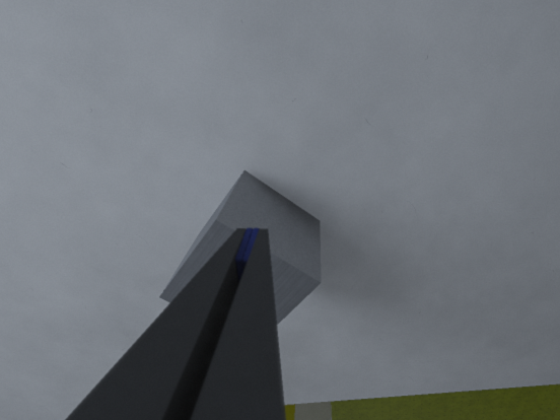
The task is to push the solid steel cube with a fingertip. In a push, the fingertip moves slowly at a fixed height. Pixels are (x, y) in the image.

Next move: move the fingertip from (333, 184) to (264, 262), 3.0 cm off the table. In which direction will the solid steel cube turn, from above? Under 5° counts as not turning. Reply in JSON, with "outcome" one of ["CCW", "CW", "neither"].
{"outcome": "CW"}
